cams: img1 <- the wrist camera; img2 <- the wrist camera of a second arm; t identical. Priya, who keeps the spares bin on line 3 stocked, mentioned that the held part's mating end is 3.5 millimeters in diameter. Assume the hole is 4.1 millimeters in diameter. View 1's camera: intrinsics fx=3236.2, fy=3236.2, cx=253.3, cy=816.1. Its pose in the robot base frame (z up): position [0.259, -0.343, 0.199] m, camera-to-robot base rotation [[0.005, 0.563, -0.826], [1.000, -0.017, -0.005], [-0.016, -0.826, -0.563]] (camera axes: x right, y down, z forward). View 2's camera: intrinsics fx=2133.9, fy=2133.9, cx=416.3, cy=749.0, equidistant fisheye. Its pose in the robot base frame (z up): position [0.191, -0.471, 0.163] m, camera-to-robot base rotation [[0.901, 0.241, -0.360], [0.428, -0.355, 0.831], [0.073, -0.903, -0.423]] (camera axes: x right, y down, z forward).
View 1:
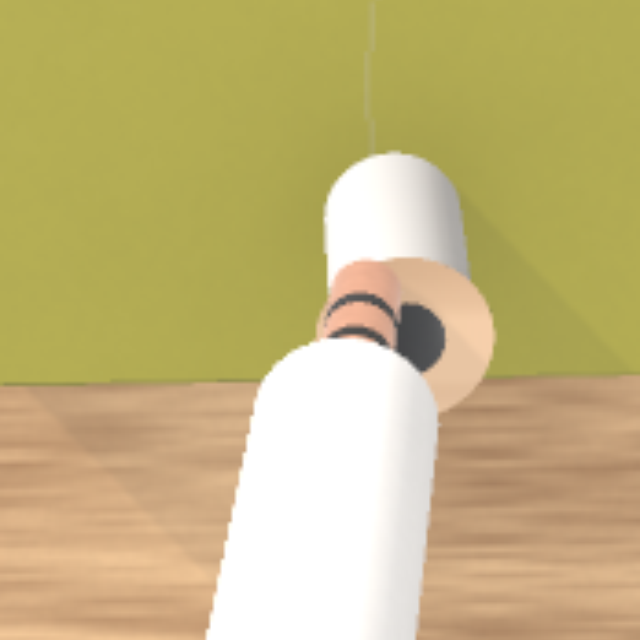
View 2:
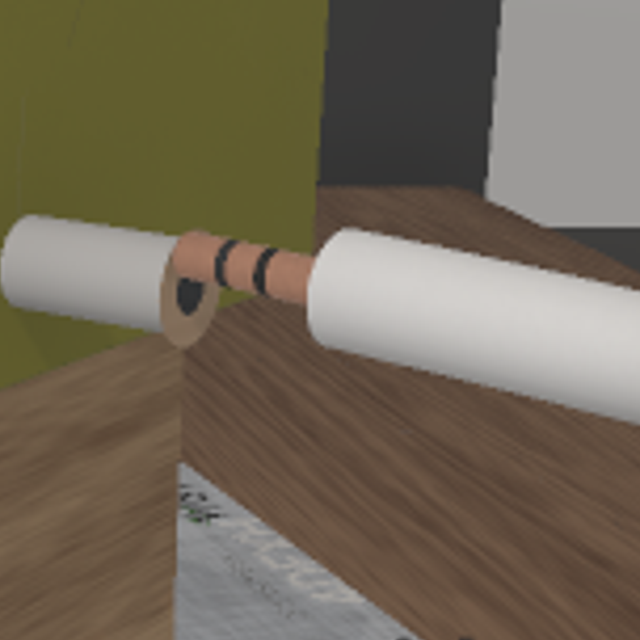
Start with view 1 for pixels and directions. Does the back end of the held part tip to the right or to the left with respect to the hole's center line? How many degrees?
6 degrees left

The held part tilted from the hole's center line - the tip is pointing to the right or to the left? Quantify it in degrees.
6 degrees right

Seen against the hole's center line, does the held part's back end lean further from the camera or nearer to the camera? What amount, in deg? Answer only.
0 degrees

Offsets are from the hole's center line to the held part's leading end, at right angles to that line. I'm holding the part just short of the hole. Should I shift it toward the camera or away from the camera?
I should shift it away from the camera.

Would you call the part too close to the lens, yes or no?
Yes

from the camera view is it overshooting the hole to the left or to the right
to the left
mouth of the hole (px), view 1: (404, 339)
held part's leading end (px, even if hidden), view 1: (367, 287)
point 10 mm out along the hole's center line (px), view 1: (414, 432)
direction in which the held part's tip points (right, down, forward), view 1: [0.10, -0.58, 0.81]
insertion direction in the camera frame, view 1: [-0.01, -0.56, 0.83]
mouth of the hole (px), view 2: (190, 288)
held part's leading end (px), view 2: (182, 253)
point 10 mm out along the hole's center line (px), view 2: (308, 308)
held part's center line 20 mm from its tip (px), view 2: (413, 304)
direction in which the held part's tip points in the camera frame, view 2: [-0.85, -0.29, 0.44]
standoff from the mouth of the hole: 0 mm
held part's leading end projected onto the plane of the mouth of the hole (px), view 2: (179, 252)
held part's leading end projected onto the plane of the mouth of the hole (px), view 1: (367, 284)
